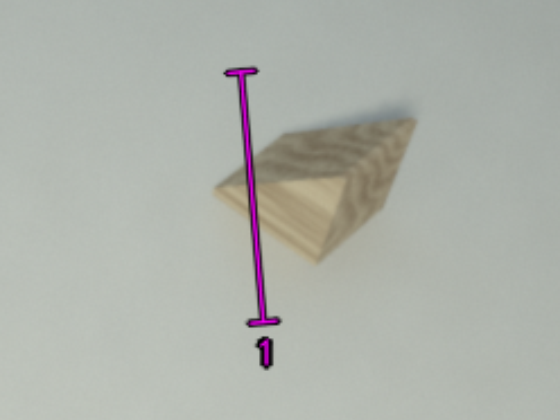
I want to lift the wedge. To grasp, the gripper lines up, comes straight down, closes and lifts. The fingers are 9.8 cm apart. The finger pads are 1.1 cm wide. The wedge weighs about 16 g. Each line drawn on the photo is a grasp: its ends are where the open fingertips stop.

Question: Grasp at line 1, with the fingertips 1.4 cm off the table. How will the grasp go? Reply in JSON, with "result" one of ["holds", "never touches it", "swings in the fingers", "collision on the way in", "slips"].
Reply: {"result": "slips"}
